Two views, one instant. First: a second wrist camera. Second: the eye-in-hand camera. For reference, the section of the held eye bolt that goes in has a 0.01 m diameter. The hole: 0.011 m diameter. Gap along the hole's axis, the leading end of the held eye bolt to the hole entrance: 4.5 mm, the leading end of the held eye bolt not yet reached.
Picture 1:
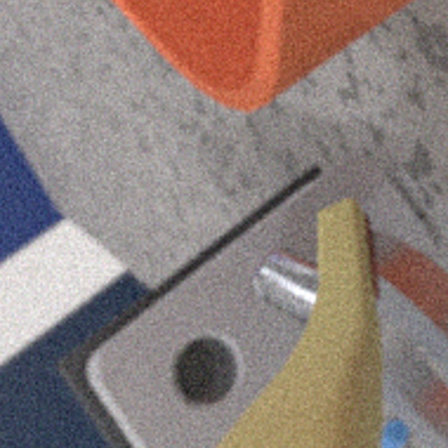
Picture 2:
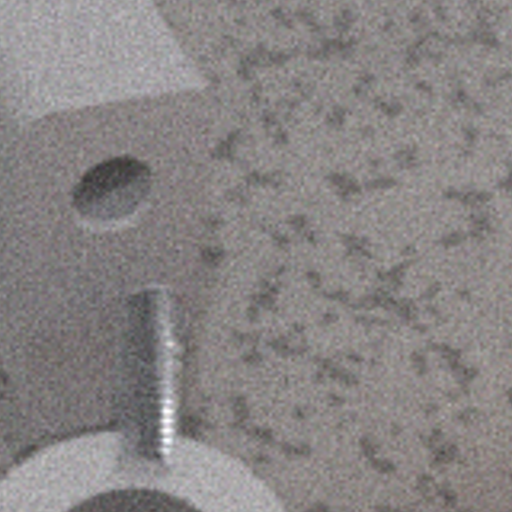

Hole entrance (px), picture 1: [207, 369]
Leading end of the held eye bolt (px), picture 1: [278, 274]
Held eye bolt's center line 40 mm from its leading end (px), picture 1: [407, 351]
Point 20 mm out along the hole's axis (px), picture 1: [230, 369]
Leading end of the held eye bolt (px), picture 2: [155, 307]
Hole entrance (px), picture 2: [115, 195]
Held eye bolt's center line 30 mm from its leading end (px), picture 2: [143, 470]
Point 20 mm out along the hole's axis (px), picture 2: [170, 299]
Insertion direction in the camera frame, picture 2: [-0.40, -0.78, 0.47]
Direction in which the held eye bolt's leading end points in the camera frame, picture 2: [0.00, -0.81, 0.58]
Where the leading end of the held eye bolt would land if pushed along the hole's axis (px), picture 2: [144, 285]
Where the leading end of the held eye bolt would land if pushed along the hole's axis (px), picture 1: [272, 277]
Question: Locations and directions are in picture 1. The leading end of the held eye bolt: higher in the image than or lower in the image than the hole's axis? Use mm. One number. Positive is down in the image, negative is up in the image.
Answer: -15.7
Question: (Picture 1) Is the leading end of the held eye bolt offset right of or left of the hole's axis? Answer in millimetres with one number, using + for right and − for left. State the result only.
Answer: +11.0
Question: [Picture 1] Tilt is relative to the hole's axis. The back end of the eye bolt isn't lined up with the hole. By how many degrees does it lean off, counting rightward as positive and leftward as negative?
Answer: +14°
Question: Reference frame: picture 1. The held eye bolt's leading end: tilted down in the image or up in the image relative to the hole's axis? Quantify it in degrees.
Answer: Up, 20°
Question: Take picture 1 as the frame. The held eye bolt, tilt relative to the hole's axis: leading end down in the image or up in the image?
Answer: Up
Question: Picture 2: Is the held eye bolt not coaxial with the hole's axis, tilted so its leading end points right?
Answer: Yes
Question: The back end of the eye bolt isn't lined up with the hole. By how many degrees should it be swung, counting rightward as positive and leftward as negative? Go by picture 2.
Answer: +22°
